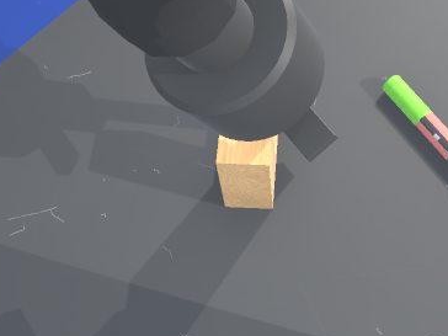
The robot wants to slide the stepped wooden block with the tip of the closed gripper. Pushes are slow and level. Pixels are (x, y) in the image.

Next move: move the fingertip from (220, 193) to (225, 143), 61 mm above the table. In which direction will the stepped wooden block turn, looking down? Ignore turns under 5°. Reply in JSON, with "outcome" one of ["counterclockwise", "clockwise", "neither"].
{"outcome": "clockwise"}
